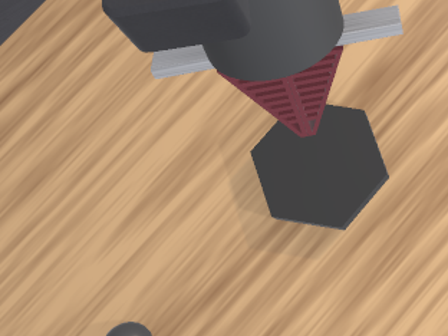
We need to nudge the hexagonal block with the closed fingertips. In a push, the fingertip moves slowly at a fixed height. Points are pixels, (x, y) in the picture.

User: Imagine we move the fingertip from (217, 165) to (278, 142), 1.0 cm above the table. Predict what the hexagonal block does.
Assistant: It slides, and turns clockwise by about 15° (seen from above).
